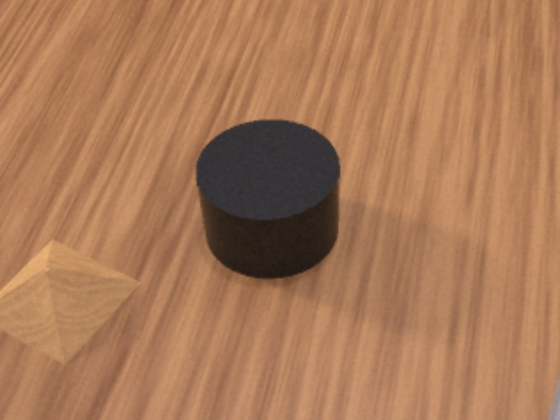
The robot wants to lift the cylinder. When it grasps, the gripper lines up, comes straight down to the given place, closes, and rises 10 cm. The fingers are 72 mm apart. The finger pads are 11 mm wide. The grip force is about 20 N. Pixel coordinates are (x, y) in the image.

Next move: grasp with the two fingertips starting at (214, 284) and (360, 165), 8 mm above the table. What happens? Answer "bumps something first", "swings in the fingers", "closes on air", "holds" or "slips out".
holds
